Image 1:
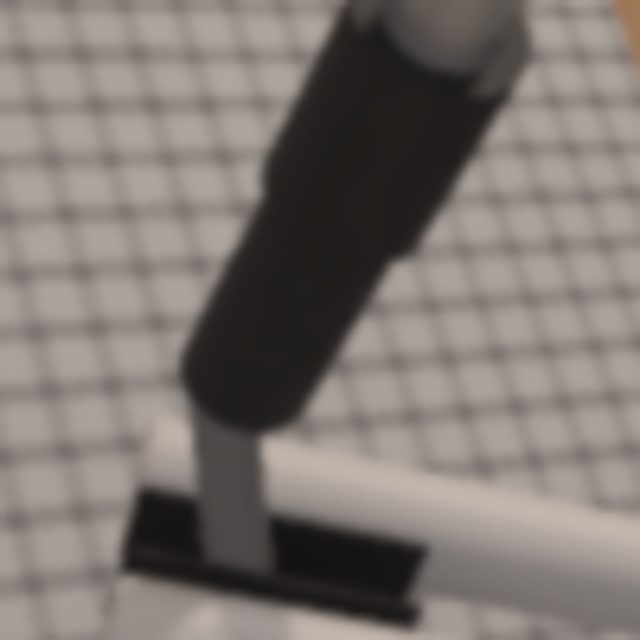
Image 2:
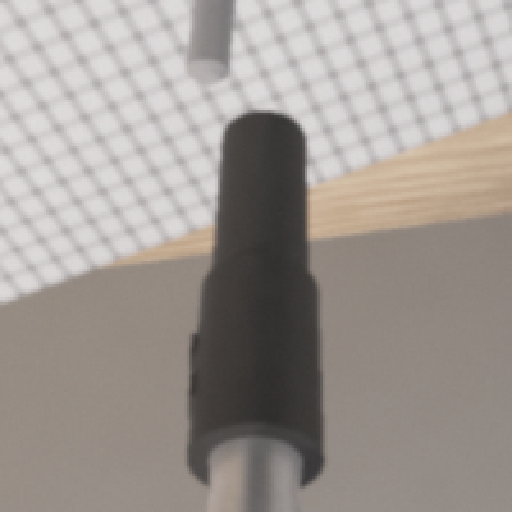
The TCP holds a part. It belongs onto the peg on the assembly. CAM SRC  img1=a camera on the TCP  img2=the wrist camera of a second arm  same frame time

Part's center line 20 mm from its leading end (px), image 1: [339, 208]
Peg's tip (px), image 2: [207, 79]
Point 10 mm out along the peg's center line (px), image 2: [199, 155]
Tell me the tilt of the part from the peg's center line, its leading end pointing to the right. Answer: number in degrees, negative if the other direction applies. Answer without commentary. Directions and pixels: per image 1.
-19.8
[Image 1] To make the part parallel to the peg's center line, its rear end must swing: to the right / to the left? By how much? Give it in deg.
19.8 degrees left
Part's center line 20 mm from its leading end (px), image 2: [260, 281]
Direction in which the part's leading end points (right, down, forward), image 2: [0.00, -0.63, 0.77]
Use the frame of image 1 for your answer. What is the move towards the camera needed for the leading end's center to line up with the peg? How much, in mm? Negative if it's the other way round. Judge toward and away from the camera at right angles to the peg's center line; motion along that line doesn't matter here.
-8
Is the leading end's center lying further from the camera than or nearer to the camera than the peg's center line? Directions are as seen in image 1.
Nearer
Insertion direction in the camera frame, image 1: [-0.08, 0.68, 0.73]
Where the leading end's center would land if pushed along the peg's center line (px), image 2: [268, 69]
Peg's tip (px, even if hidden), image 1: [220, 376]
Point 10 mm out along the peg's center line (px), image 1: [212, 288]
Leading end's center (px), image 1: [244, 378]
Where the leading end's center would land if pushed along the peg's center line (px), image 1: [251, 457]
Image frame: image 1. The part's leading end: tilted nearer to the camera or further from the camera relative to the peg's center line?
Further
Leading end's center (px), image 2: [264, 140]
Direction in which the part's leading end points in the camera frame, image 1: [-0.43, 0.59, 0.68]
